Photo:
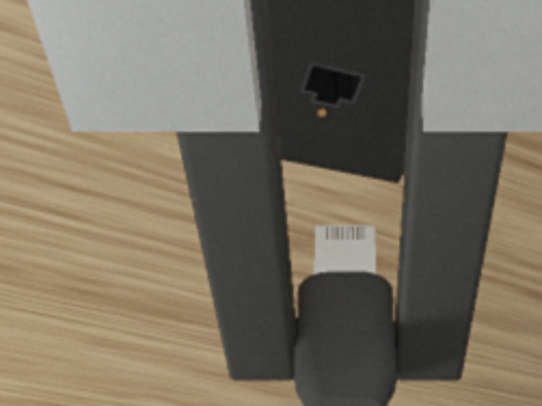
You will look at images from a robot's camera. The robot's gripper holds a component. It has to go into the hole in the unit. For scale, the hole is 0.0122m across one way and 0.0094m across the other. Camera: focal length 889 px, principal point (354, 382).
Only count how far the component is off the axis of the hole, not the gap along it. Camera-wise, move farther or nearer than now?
Farther
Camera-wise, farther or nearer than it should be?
Nearer
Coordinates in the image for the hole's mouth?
(332, 83)
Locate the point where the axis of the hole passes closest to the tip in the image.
(351, 249)
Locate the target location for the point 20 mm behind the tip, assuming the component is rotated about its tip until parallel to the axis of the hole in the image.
(353, 315)
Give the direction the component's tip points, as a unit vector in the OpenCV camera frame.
[-0.01, -0.83, 0.56]
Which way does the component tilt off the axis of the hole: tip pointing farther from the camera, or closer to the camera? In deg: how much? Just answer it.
1° farther
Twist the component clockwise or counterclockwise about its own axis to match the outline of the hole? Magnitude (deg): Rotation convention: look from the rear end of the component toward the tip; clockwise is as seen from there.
19° clockwise
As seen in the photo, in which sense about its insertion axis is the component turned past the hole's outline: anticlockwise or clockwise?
anticlockwise
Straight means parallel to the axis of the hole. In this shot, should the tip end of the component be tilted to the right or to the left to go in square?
It should be tilted to the left.
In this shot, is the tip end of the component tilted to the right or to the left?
It's tilted to the right.
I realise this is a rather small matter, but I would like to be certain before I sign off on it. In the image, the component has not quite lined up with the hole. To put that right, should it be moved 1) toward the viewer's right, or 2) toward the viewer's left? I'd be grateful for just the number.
1
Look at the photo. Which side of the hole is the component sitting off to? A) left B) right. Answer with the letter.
A
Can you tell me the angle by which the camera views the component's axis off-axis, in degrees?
46
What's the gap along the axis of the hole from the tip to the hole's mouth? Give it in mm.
52.6 mm
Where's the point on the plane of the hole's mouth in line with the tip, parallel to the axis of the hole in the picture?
(327, 69)
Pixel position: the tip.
(345, 236)
